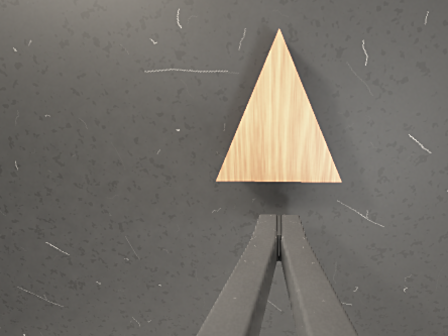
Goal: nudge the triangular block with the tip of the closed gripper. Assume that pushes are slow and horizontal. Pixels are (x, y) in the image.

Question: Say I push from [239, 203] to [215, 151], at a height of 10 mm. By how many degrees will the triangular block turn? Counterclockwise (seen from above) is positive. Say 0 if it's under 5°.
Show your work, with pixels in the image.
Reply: In the image, it goes mostly up.
The center of mass is at [278, 131].
The push's line passes left of the center of mass.
Pushing up, left of the center of mass, turns it clockwise.
Answer: -29
